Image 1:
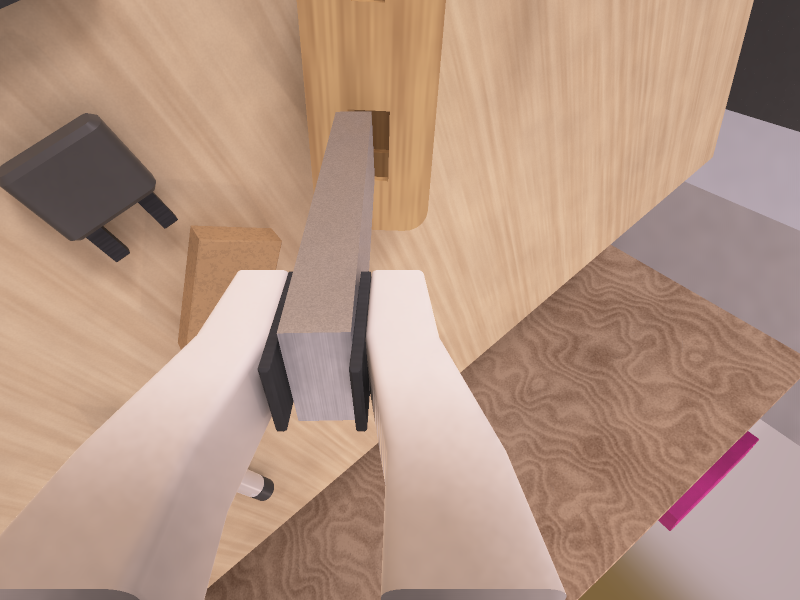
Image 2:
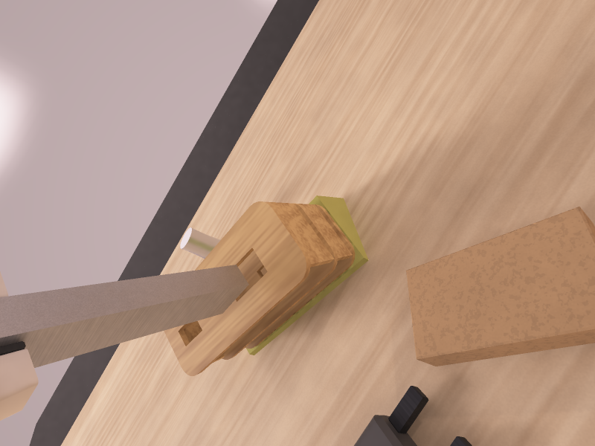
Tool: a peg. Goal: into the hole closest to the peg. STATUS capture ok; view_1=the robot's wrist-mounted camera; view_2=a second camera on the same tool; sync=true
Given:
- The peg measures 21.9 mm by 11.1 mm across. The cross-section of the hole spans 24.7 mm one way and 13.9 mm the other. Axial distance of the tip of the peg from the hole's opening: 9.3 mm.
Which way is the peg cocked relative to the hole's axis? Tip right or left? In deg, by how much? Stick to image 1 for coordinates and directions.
1° left
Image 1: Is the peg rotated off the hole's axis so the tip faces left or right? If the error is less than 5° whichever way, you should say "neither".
neither
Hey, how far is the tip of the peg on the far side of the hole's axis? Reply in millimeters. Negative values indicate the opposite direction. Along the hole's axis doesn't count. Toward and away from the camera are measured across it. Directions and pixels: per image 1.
-3
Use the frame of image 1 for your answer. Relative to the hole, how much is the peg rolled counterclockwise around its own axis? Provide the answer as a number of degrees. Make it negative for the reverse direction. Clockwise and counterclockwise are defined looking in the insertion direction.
3
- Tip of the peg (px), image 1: [356, 146]
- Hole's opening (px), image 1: [368, 147]
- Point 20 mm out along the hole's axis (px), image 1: [365, 172]
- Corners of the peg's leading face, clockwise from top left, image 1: [335, 111], [371, 111], [374, 177], [342, 178]
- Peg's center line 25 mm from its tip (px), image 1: [351, 180]
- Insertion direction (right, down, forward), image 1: [0.00, -0.65, 0.76]
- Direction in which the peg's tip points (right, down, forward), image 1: [-0.03, -0.65, 0.76]
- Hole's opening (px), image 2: [244, 275]
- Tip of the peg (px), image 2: [229, 289]
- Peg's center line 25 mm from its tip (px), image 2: [182, 299]
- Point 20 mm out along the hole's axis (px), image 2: [212, 281]
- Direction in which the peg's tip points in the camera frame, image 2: [0.55, 0.00, 0.83]
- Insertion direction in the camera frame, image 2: [0.54, -0.02, 0.84]
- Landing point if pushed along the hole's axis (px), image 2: [243, 286]
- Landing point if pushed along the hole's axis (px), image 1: [358, 135]
